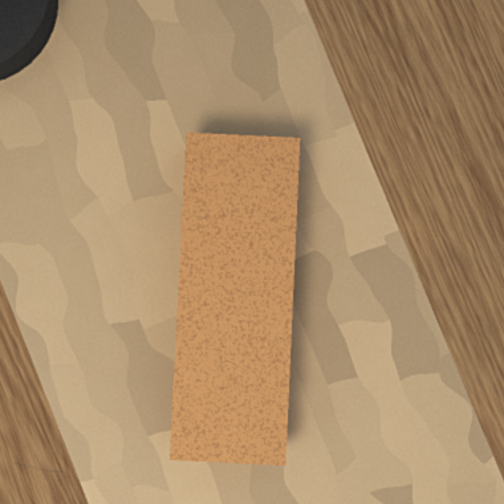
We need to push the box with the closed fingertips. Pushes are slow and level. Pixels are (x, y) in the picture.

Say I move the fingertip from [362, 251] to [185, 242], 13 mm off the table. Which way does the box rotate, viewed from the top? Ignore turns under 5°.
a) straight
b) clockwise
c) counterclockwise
c
